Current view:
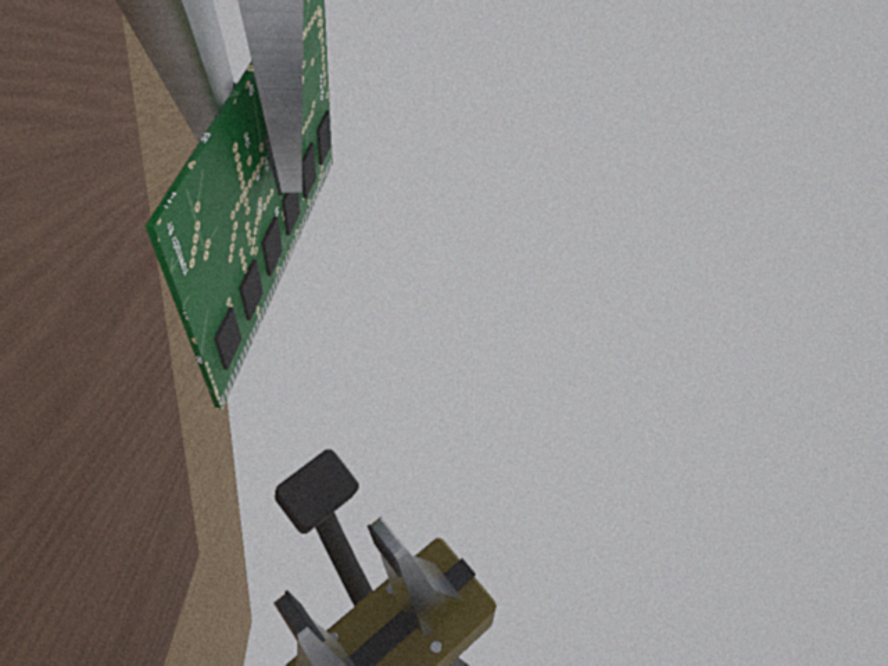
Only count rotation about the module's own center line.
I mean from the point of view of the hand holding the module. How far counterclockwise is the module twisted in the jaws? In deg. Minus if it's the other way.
-17

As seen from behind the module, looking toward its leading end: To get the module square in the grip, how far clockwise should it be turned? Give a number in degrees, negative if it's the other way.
-17
